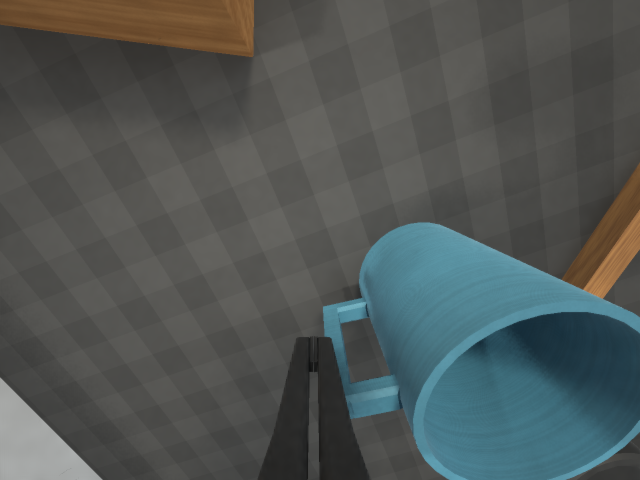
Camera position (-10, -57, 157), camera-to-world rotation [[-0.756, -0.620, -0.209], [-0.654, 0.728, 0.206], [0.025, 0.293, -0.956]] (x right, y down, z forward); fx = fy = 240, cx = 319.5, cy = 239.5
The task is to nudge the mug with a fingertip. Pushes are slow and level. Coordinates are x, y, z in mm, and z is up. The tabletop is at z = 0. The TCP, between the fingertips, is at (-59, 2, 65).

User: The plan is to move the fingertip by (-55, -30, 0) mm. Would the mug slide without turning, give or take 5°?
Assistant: No
